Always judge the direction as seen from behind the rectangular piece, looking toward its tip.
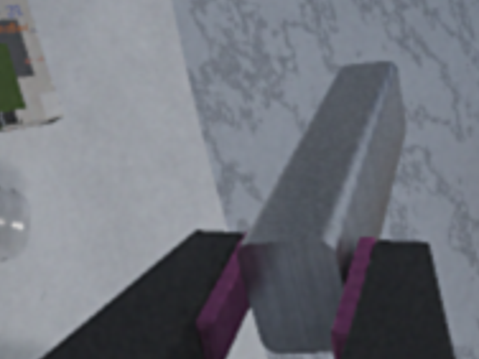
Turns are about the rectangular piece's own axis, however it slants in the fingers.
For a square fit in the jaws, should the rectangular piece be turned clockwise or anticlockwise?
clockwise
